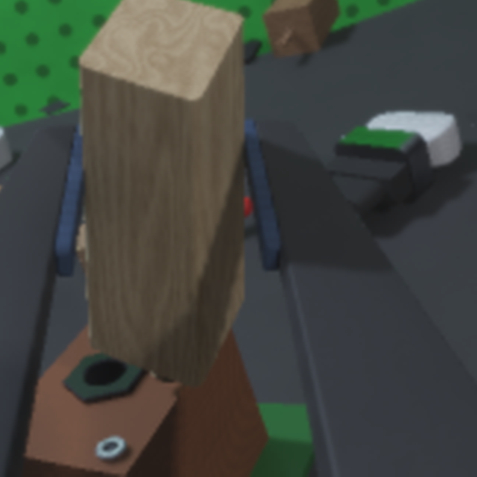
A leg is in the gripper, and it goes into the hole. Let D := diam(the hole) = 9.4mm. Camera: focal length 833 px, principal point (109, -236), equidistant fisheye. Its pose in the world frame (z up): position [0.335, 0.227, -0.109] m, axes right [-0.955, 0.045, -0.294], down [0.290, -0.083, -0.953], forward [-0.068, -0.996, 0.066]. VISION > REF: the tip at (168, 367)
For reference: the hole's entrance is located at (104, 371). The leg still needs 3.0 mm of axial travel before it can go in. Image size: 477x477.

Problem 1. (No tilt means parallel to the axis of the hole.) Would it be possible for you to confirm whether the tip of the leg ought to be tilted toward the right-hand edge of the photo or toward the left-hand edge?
It ought to be tilted toward the right-hand edge.
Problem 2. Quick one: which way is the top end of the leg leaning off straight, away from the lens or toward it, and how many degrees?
Toward the lens, 31.5°
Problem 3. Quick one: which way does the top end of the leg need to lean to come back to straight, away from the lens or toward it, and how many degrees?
Away from the lens, 31.5°
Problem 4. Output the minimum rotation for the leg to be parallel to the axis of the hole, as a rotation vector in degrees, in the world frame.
[30, 11, 0]
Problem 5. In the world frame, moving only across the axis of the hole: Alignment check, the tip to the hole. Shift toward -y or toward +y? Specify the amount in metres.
-y, 0.0088 m
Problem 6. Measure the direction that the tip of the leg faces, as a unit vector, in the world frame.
[0.18, -0.50, -0.85]
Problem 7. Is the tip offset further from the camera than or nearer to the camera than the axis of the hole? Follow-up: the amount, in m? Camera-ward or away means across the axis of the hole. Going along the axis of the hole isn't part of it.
Nearer, 0.0107 m
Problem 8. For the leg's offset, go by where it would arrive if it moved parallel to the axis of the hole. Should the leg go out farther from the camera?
Yes
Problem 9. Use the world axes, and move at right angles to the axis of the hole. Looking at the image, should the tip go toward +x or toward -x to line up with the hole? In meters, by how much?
+x, 0.0143 m
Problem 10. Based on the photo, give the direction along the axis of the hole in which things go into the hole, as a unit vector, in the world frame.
[0.00, 0.00, -1.00]
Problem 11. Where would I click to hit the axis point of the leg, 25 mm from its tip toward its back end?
(168, 317)
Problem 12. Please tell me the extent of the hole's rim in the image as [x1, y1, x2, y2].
[84, 359, 125, 384]
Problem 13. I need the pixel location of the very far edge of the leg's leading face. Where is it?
(163, 352)
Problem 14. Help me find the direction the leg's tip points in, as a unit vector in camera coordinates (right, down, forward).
[0.06, 0.90, 0.43]
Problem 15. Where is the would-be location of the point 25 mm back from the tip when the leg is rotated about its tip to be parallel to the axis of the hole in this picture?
(133, 276)
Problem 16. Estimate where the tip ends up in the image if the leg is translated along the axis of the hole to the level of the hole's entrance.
(172, 377)
